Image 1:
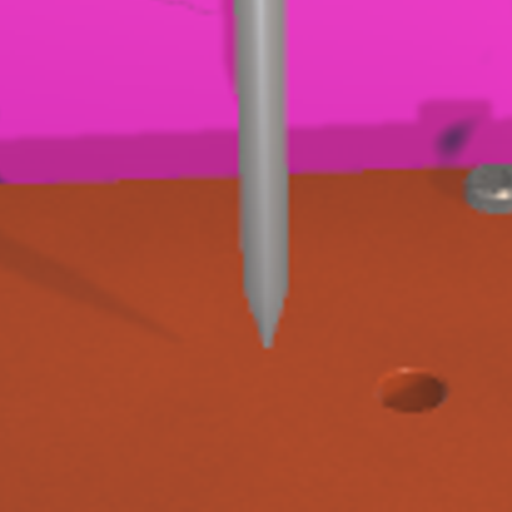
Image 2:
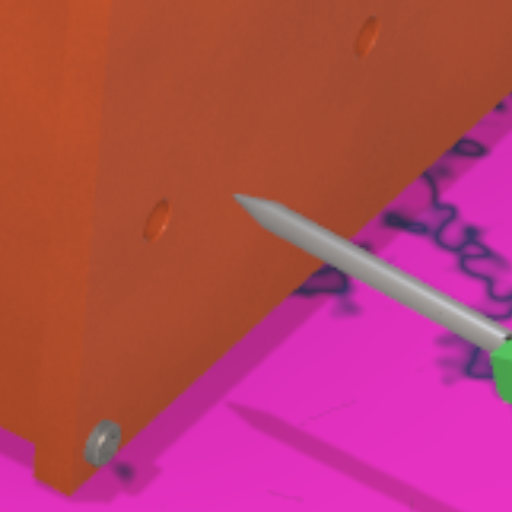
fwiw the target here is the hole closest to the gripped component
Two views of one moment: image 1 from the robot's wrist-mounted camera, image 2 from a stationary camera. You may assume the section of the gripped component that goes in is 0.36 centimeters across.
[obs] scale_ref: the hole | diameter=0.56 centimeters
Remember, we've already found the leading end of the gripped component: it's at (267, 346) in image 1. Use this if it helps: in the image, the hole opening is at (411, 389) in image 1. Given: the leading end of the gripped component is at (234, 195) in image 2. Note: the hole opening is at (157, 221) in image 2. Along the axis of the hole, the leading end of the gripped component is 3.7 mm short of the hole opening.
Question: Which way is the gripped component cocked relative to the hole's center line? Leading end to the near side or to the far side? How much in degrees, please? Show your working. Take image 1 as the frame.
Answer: If it were straight, the gripped component would be seen about 56° from end-on
It's seen about 60° from end-on
Its back end leans 60 - 56 = 4° to the far side, so its leading end points to the near side
Answer: near side, 4°
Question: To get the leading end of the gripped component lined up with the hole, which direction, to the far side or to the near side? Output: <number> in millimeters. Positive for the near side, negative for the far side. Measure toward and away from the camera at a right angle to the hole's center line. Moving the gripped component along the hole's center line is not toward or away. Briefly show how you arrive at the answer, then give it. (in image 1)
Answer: Image 1: leading end at (267, 346), hole at (411, 389)
Image 2: leading end at (234, 195), hole at (157, 221)
Let g be the gap along the axis, d the offset away from image 1's camera, and s the offset to the right in image 1
s ≈ -11.7 mm
In image 1 it looks 3.3 mm out along the axis: 0.82 g + 0.57 d + 0.03 s = 3.3
In image 2 it looks -6.9 mm across the axis (down is positive): 0.75 d + 0.66 s = -6.9
Solving: g = 3.7 mm, d = 1.1 mm
Answer: 1.1
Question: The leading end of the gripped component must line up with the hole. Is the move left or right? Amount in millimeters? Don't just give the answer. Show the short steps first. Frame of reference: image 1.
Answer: Leading end at (267, 346), hole at (411, 389)
Gap along the axis ≈ 3.7 mm
Pushed straight in, it lands at (269, 385)
Its miss has a component of 142.5 px left
Scale that way ≈ 12.14 px/mm
Offset = 142.5 / 12.14 = 11.7 mm
Answer: right, 11.7 mm
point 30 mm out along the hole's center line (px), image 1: (419, 20)
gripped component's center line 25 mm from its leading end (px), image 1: (260, 26)
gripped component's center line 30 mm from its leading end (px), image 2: (436, 306)
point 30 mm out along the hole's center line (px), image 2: (365, 319)
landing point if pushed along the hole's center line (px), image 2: (209, 183)
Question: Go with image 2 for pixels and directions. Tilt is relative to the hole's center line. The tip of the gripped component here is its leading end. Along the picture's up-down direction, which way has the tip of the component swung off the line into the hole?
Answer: Upward
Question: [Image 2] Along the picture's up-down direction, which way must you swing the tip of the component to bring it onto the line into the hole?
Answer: Downward
